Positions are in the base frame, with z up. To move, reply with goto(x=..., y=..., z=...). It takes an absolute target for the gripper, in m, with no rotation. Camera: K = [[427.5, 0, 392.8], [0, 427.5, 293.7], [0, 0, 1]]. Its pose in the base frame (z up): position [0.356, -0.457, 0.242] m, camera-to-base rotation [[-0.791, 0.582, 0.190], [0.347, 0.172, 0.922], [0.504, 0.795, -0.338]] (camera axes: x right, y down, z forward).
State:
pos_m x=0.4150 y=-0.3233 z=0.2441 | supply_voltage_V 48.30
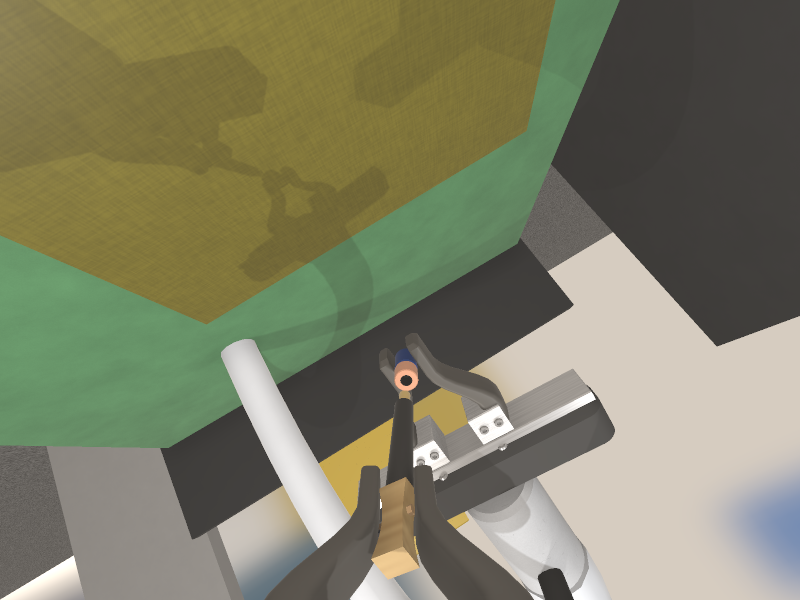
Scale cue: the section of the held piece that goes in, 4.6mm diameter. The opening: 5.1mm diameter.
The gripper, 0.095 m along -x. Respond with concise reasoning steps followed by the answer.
Now at x=0.4150 y=-0.3233 z=0.2441
Move by x=-0.0950 y=0.0000 z=0.0000
x: 0.4150 - 0.0950 = 0.3200
y: -0.3233 + 0.0000 = -0.3233
z: 0.2441 + 0.0000 = 0.2441
Final answer: goto(x=0.3200, y=-0.3233, z=0.2441)
